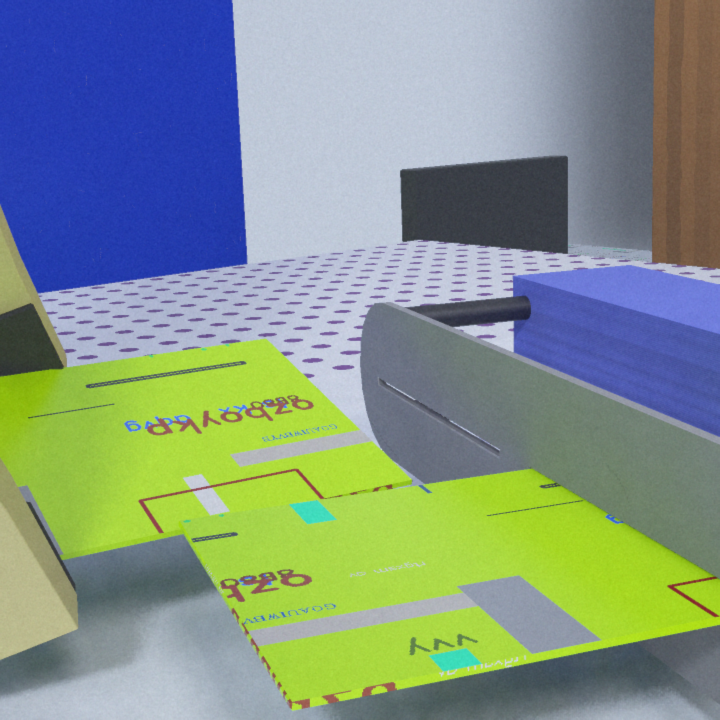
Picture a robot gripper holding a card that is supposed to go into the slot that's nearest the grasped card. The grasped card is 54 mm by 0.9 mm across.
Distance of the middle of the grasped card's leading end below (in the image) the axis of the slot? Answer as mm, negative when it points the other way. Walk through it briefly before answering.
Tip at (332, 403), slot at (431, 413)
Gap along the axis ≈ 17.8 mm
Pushed straight in, it lands at (430, 392)
Its miss has a component of 21.2 px up in the image
Scale that way ≈ 5.77 px/mm
Offset = 21.2 / 5.77 = 3.7 mm
Answer: -3.7
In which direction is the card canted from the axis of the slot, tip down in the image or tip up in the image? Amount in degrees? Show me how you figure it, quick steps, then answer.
Tip at (332, 403)
50 mm back along its center line: (36, 455)
If it were straight, that would be at (28, 441)
The difference has a component of 15.9 px down in the image
At about 6.53 px/mm, that's 15.9 / 6.53 = 2.4 mm
Its rear end leans asin(2.4 / 50) = 3° that way, so its tip points up in the image
Answer: 3 degrees up
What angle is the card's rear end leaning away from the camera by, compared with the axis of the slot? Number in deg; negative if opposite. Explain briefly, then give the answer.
If it were straight, the card would be seen about 73° from end-on
It's seen about 65° from end-on
Its rear end leans 73 - 65 = 8° toward the camera, so its tip points away from the camera
Answer: -8
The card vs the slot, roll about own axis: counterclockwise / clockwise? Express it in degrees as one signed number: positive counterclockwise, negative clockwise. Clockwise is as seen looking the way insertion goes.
-15
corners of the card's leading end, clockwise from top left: (270, 341), (408, 474), (408, 480), (270, 345)
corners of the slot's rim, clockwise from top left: (379, 379), (495, 448), (495, 455), (380, 385)
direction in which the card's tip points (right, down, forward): [0.88, -0.14, 0.45]
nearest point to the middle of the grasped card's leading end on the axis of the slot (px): (334, 425)
